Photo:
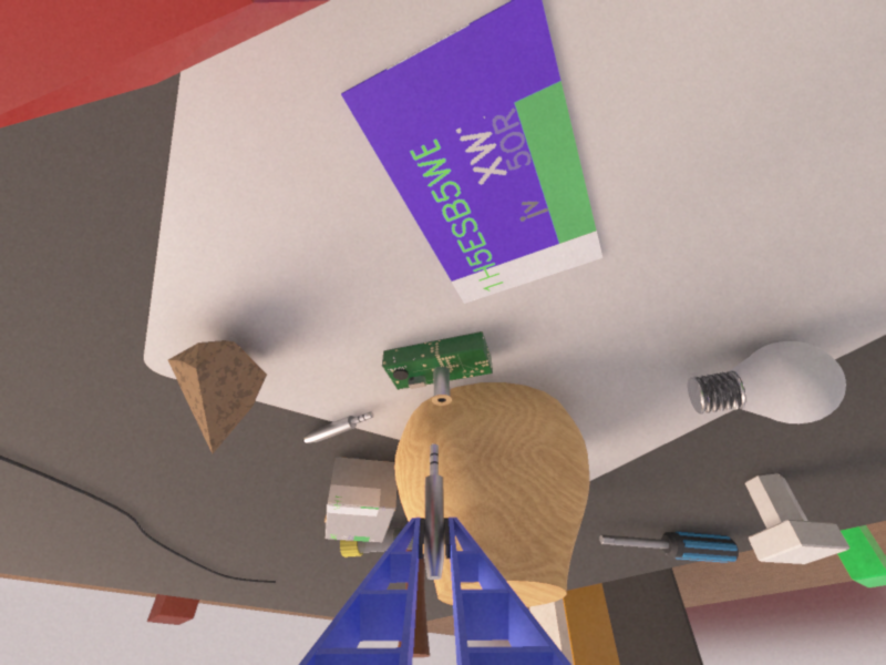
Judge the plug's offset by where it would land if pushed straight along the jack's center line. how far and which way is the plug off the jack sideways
3 mm left
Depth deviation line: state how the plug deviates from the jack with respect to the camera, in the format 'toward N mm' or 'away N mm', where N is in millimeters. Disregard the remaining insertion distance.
away 9 mm
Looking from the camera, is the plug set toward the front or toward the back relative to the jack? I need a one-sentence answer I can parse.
It is set toward the back.
